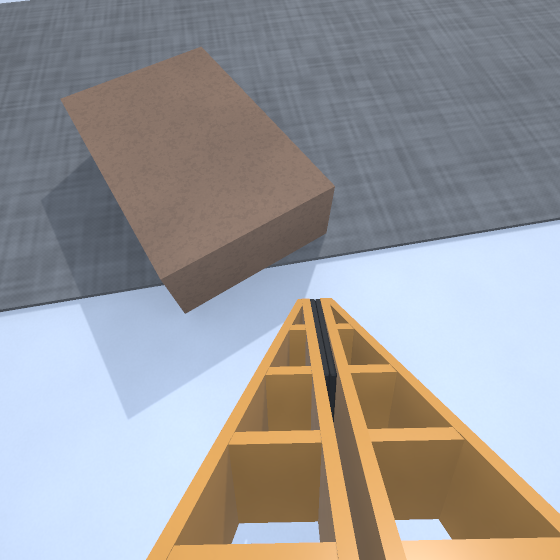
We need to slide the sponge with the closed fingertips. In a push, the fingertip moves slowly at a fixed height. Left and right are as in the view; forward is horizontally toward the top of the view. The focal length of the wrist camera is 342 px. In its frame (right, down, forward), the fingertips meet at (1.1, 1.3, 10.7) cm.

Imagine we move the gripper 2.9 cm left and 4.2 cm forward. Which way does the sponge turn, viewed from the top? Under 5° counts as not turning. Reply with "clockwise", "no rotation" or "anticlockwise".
no rotation
